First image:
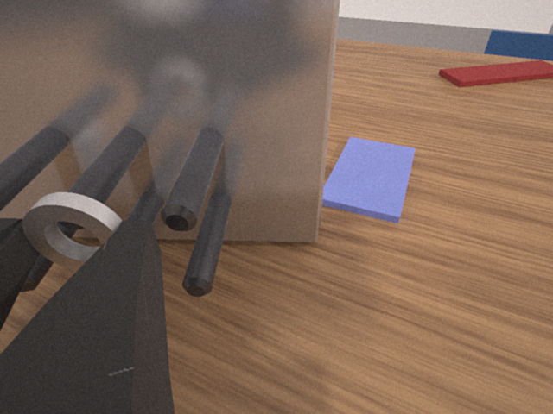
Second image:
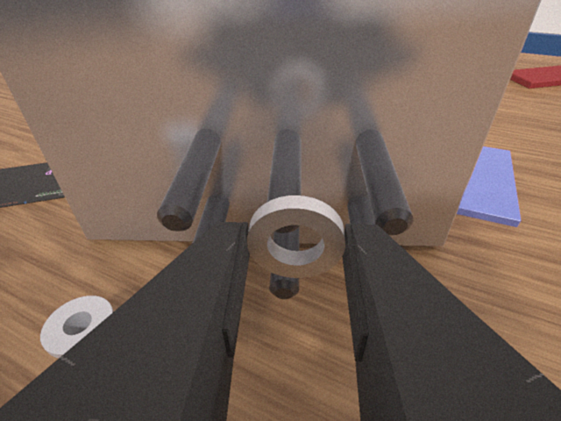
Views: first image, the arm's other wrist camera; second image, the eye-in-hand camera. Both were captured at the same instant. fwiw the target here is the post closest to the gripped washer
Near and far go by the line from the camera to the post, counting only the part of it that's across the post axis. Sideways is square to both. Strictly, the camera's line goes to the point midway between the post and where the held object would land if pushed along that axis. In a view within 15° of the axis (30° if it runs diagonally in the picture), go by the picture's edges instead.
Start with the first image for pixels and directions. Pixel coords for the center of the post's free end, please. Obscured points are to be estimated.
(68, 221)

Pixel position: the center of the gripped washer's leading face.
(83, 228)

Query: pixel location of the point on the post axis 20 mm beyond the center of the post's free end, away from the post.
(15, 291)

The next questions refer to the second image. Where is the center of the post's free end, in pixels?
(282, 224)

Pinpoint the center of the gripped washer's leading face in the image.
(296, 232)

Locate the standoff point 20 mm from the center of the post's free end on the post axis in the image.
(278, 296)

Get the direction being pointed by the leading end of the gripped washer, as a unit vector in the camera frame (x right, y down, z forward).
[0.07, -0.64, 0.77]

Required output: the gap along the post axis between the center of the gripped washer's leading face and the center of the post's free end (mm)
0.4 mm

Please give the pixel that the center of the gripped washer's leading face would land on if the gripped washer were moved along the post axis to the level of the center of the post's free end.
(296, 231)

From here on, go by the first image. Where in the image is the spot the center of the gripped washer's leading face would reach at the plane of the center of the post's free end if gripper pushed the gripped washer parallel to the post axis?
(84, 227)
